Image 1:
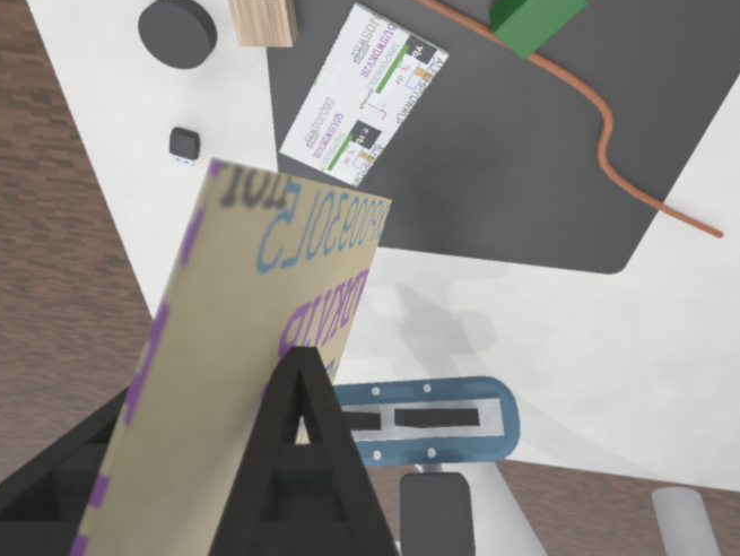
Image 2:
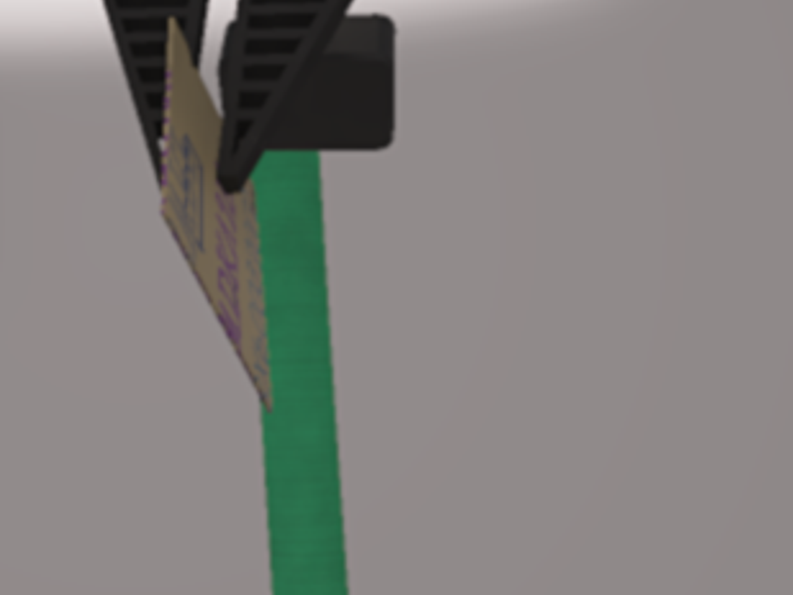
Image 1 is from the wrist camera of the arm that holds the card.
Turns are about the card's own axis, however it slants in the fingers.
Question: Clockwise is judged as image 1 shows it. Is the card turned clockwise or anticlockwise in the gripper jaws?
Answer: Clockwise

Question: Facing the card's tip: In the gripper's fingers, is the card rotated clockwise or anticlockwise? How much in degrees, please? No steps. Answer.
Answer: 18° anticlockwise

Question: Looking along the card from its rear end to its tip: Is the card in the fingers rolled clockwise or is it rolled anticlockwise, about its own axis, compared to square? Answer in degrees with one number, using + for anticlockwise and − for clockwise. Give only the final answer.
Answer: -18

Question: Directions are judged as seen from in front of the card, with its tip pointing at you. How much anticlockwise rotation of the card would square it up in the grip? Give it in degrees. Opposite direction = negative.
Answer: -18
